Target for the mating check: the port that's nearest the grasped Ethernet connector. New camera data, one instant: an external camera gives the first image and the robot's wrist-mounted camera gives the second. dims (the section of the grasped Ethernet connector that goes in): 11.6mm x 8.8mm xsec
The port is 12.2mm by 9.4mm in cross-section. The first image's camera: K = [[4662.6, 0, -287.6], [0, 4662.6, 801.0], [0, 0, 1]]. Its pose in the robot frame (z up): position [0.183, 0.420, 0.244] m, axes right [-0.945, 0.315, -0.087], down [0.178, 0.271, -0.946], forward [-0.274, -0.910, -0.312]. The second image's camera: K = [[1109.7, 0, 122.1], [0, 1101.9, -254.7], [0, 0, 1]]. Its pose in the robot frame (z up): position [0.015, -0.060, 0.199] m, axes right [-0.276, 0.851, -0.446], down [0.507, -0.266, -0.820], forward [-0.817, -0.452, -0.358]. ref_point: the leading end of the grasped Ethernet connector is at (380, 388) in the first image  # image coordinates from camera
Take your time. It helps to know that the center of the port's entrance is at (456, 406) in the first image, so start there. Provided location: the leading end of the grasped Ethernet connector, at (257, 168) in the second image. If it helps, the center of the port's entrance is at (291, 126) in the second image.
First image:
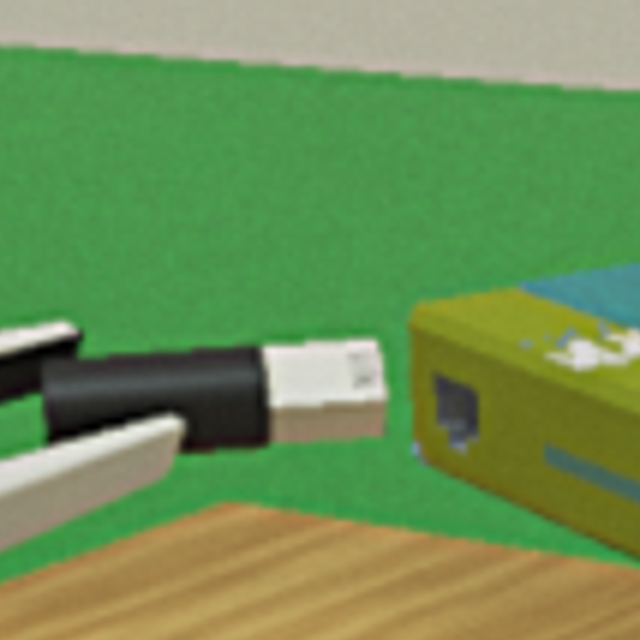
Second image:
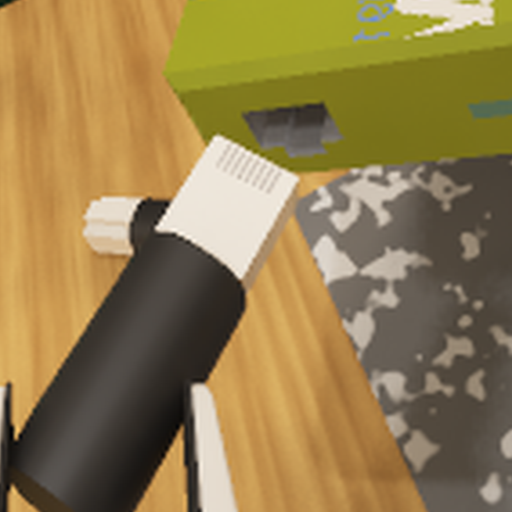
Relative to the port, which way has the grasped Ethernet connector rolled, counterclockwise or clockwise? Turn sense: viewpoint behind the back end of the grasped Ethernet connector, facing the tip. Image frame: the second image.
clockwise

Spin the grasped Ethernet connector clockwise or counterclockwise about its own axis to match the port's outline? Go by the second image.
counterclockwise

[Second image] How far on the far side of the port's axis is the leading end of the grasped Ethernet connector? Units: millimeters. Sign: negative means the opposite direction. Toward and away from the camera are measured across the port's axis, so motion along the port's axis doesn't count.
-3

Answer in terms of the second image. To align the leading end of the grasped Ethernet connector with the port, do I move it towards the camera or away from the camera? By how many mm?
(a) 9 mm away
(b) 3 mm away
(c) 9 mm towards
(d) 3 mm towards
b

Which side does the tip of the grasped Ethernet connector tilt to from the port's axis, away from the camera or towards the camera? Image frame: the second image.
towards

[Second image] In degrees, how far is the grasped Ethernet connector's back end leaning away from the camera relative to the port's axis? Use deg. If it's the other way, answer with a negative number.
10

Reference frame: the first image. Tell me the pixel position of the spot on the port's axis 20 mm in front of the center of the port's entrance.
(318, 430)

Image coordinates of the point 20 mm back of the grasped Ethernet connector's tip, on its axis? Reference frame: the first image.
(228, 398)

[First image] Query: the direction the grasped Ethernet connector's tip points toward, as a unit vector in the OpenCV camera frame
[1.00, -0.07, -0.04]

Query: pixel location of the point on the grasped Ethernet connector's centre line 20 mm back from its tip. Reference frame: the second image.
(175, 304)

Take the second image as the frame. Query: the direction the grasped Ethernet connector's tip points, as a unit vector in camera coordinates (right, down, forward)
[0.55, -0.56, 0.62]

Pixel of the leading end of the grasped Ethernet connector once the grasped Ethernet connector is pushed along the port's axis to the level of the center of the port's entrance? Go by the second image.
(270, 107)

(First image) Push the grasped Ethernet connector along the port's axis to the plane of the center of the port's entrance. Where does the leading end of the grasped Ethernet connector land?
(450, 376)
